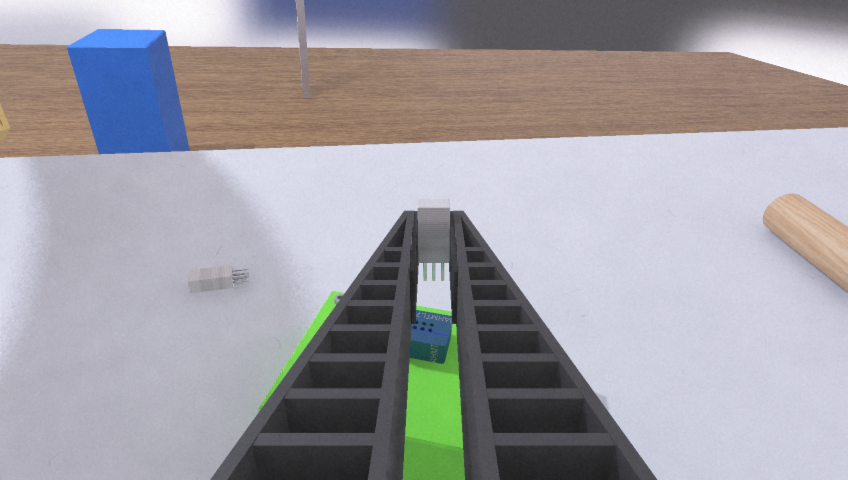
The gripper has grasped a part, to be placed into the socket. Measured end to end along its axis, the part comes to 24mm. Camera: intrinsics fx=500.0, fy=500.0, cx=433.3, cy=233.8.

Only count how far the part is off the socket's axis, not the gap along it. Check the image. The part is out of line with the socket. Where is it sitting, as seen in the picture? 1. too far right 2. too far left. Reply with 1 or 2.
1
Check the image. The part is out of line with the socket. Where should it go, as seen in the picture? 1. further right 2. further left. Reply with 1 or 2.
2
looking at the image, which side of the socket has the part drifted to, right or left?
right
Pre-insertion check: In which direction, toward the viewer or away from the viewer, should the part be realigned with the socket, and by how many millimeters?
Away from the viewer, 4.1 mm
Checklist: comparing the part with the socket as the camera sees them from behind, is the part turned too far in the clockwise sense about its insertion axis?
No
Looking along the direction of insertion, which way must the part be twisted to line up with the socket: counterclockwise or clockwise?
clockwise
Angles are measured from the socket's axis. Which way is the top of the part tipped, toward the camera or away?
away
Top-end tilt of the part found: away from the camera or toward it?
The top end is tilted 4° away from the camera.
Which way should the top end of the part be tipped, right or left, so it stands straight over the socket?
It should be tipped right.
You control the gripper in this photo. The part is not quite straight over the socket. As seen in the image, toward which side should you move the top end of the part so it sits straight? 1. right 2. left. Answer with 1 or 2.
1
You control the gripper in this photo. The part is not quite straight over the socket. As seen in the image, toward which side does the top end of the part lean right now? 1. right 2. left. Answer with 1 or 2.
2
